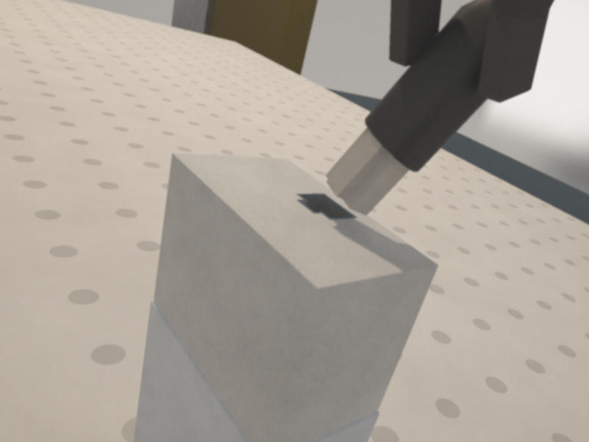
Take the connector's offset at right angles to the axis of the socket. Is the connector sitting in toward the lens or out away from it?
in

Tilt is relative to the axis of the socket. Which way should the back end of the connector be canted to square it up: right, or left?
It should be canted left.

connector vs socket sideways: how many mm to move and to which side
3.6 mm, left

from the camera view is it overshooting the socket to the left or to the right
to the right

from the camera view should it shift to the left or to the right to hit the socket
to the left
